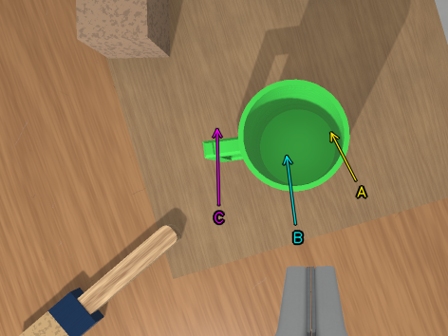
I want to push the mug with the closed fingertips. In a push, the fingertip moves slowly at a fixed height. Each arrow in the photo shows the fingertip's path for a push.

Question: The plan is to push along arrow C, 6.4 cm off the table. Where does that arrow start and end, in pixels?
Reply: From (218, 204) to (217, 129)

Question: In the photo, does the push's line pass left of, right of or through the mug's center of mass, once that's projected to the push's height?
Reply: Left of it

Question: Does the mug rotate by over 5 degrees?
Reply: Yes
